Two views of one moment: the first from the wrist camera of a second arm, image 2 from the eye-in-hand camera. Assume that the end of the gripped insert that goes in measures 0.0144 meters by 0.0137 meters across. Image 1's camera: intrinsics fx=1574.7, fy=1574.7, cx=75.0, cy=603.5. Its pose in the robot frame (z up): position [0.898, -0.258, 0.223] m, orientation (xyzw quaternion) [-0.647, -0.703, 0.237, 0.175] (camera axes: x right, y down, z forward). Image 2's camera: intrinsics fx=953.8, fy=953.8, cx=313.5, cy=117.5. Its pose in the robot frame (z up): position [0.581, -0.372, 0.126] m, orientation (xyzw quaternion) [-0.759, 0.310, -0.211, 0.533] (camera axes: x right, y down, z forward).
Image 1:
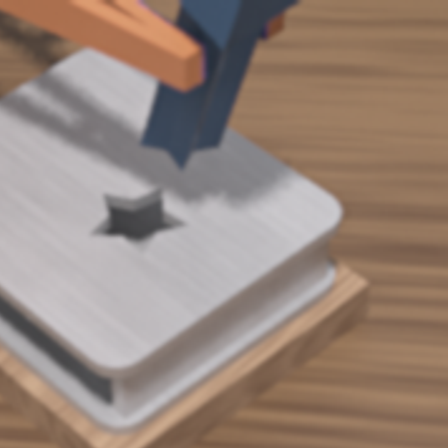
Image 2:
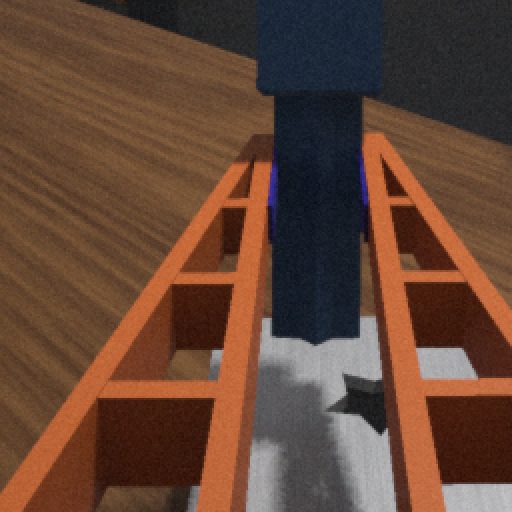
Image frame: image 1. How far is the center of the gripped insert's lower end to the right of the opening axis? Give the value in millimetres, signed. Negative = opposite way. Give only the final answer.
7.7
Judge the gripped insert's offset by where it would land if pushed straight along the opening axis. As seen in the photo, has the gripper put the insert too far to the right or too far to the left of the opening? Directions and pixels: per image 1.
It has put it too far to the right.
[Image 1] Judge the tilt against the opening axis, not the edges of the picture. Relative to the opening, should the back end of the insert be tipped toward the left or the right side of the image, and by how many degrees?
Toward the left side, 11 degrees
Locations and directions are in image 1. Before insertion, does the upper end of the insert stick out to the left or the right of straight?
right
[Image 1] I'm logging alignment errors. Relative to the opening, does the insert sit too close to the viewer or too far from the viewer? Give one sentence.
It sits too far from the viewer.
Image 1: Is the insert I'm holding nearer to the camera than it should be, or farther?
It's farther than it should be.
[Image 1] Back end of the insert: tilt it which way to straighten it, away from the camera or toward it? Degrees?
Away from the camera, 15°
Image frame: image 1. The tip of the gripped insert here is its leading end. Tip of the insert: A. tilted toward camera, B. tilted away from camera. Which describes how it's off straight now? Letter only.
B
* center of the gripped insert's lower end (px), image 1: (178, 135)
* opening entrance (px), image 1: (136, 218)
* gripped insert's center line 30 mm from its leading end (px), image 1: (215, 21)
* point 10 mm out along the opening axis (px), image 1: (135, 175)
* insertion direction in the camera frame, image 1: [0.06, 0.56, 0.83]
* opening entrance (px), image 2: (376, 399)
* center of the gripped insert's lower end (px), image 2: (315, 334)
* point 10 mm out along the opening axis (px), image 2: (377, 348)
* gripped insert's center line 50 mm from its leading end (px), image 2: (319, 29)
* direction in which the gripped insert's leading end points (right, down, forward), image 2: [-0.01, 1.00, 0.02]
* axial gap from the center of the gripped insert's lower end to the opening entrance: 12.9 mm
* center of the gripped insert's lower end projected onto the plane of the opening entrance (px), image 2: (316, 399)
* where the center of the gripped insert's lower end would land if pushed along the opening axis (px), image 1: (178, 192)
